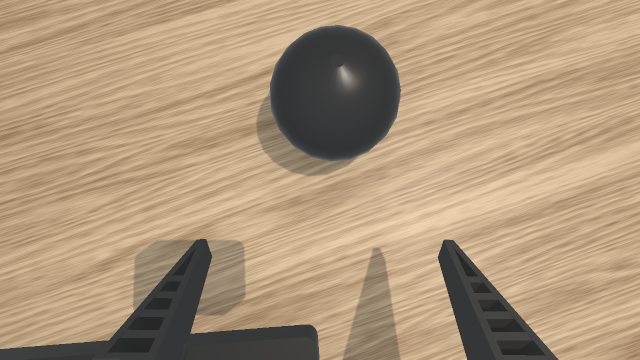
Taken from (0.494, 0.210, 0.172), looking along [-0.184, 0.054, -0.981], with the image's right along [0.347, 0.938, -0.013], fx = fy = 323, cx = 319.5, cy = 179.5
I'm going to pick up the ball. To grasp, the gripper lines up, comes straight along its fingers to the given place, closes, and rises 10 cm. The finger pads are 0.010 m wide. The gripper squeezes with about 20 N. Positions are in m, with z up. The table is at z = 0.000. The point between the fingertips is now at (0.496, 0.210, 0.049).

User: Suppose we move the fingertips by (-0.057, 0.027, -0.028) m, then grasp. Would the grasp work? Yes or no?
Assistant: Yes

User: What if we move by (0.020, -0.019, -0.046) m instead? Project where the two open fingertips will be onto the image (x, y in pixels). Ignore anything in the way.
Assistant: (216, 298) and (389, 299)

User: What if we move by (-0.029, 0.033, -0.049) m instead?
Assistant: (283, 174) and (442, 174)

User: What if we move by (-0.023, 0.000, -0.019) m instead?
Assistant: (209, 196) and (403, 197)

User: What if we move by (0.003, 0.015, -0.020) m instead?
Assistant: (260, 242) and (458, 243)

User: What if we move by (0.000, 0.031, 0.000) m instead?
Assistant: (286, 219) and (515, 219)

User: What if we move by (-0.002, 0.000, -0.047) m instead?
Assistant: (239, 242) and (406, 242)
